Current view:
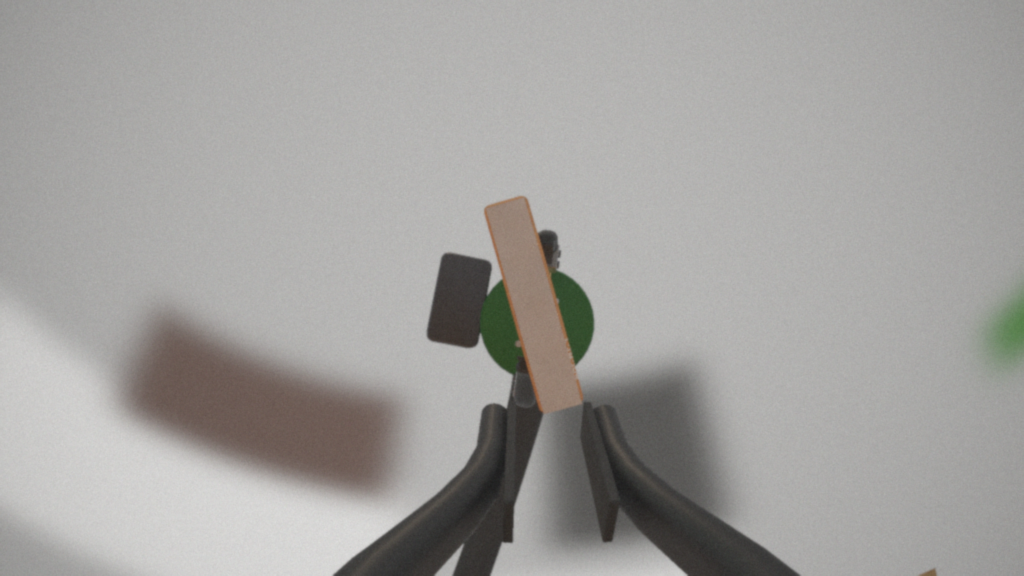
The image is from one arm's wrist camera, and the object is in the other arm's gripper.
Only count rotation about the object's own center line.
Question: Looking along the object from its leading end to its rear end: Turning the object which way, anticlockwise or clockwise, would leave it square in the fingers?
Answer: Clockwise

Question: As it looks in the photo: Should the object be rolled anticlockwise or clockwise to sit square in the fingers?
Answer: Clockwise

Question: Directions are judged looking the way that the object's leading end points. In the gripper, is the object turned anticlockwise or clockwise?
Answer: Clockwise
